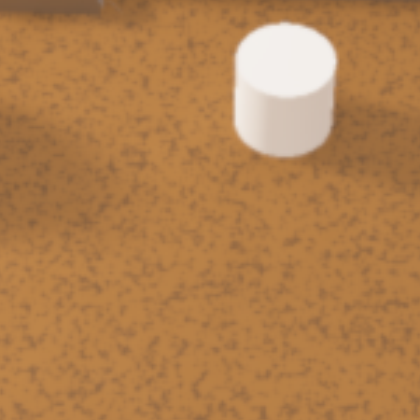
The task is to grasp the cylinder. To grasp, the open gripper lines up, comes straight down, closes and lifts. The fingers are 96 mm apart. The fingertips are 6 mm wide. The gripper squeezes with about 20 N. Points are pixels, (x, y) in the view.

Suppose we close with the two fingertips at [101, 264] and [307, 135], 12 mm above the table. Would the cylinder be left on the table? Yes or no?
Yes
